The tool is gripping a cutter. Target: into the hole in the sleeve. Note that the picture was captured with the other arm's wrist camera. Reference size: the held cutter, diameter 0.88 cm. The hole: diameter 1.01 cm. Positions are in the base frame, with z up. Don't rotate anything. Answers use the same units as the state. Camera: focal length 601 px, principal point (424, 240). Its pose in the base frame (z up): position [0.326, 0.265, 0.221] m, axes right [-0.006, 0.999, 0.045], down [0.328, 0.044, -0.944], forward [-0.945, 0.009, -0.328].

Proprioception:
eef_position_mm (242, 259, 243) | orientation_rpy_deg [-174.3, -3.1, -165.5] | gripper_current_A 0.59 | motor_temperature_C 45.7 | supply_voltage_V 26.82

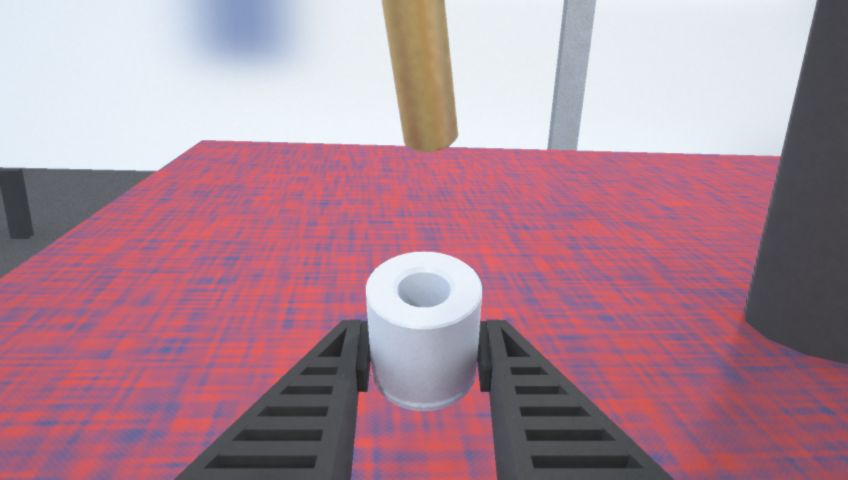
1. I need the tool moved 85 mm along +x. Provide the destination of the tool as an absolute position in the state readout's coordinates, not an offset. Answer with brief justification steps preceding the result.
Now at (242, 259, 243)
Move by (85, 0, 0)
x: 242 + 85 = 327
y: 259 + 0 = 259
z: 243 + 0 = 243
=> (327, 259, 243)
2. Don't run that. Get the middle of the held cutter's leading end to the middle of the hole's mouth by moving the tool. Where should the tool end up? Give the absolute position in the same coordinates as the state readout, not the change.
(234, 259, 215)
